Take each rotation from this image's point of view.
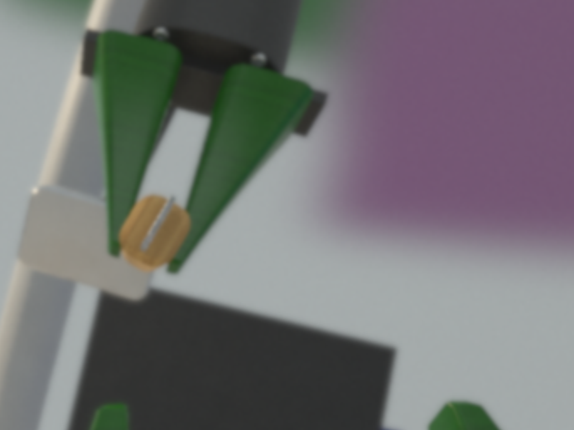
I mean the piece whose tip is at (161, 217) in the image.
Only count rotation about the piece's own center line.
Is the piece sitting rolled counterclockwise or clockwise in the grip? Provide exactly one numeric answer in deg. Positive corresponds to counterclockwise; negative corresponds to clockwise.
-13
